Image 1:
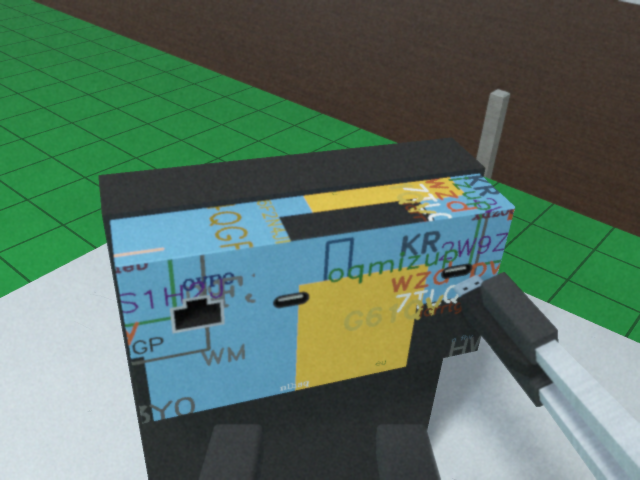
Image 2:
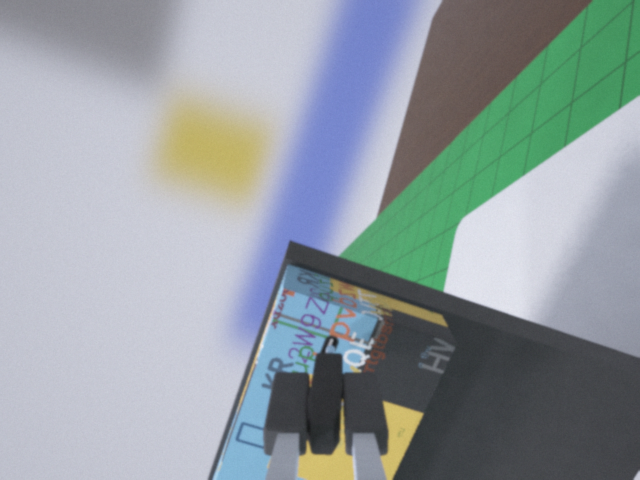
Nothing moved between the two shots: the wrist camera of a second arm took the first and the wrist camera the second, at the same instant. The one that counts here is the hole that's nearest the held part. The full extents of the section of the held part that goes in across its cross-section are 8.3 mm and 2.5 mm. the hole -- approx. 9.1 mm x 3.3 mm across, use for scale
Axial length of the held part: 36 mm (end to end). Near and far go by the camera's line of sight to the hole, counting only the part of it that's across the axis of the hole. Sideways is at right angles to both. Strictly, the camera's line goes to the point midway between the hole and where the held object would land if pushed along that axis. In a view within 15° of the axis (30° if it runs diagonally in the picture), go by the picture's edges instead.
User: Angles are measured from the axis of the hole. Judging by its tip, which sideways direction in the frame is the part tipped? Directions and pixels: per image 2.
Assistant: Right
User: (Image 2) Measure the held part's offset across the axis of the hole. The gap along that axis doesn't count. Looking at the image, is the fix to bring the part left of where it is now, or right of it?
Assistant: The fix is to bring it left.
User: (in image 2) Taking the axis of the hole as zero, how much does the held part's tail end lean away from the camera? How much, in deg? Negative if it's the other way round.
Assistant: -1
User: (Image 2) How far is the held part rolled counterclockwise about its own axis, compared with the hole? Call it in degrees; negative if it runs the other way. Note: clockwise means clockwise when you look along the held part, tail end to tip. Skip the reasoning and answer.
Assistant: 19
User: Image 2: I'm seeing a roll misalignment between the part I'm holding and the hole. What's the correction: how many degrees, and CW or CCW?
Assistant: 19° CW
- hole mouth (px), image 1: (456, 271)
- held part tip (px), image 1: (465, 282)
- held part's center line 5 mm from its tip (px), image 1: (475, 292)
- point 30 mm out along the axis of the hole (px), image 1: (513, 340)
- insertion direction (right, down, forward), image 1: [-0.31, -0.55, 0.77]
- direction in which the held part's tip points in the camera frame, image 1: [-0.32, -0.50, 0.81]
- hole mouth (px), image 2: (328, 349)
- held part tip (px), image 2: (330, 357)
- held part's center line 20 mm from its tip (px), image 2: (326, 397)
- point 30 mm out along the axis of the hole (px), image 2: (328, 412)
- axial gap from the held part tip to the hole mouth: 0.5 cm
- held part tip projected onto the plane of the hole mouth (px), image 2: (330, 349)
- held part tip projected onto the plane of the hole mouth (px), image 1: (457, 272)
